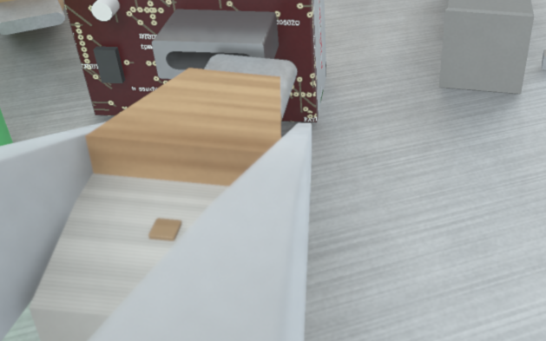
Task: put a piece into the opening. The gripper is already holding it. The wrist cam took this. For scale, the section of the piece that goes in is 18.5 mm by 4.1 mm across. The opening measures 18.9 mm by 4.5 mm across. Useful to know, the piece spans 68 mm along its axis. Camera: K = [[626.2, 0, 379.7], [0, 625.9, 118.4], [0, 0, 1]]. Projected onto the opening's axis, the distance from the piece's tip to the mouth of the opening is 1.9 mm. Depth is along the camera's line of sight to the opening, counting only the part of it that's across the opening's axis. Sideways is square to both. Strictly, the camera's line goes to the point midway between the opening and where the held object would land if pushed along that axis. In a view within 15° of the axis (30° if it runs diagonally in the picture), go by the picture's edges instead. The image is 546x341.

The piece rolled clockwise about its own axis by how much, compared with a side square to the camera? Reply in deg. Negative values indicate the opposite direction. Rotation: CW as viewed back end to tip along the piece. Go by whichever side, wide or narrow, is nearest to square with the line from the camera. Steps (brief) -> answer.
Across its tip, its midline runs from (213, 61) to (294, 69)
Square to the camera, that would run from (215, 47) to (291, 82)
So it's rolled about 22° counterclockwise
=> -22
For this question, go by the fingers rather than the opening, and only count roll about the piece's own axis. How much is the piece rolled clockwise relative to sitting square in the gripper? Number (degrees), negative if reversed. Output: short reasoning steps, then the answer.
Across its tip, its midline runs from (213, 61) to (294, 69)
Square in the fingers, that would run from (213, 63) to (294, 67)
So it's rolled about 3° clockwise
=> 3
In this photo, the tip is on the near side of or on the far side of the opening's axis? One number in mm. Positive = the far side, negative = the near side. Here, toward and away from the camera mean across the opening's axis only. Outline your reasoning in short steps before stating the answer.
Tip at (253, 65), opening at (209, 61)
Gap along the axis ≈ 1.9 mm
Pushed straight in, it lands at (255, 61)
Its miss has a component of 19.7 px to the near side
Scale that way ≈ 3.99 px/mm
Offset = 19.7 / 3.99 = 4.9 mm
=> -4.9
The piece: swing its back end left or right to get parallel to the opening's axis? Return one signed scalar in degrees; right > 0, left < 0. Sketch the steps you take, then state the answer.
Tip at (253, 65)
50 mm back along its center line: (178, 231)
If it were straight, that would be at (186, 232)
The difference has a component of 7.2 px left
At about 7.1 px/mm, that's 7.2 / 7.1 = 1.0 mm
Its back end leans asin(1.0 / 50) = 1° that way, so its tip points right
=> 1
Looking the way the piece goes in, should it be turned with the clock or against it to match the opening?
Against it
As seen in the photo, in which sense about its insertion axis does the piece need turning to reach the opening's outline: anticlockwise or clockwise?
anticlockwise
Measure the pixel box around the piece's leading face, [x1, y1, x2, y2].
[212, 53, 294, 77]
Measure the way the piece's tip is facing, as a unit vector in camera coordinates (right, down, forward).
[0.05, -0.55, 0.83]
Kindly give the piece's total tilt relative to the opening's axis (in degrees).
1 degree
